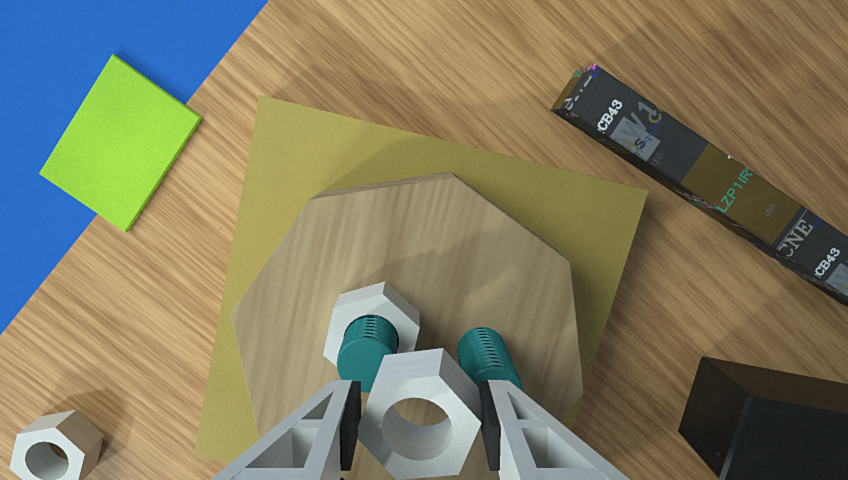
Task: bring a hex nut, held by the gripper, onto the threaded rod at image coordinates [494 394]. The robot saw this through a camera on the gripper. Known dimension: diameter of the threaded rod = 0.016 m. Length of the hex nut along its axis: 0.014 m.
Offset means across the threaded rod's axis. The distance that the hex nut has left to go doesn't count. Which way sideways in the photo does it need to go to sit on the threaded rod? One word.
right
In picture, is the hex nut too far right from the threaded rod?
No
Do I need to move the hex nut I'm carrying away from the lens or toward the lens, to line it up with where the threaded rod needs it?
I need to move it away from the lens.
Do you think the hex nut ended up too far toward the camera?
Yes
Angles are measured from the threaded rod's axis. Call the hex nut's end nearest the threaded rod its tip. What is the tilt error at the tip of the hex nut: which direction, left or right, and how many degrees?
Right, 7.6°
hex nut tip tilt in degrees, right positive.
7.6
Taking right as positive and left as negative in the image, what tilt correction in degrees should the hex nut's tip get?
-7.6°
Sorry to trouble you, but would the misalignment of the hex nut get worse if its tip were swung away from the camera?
No
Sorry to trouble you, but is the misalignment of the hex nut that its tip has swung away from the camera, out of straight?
No
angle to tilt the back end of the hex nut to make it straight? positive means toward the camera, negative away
+3.2°
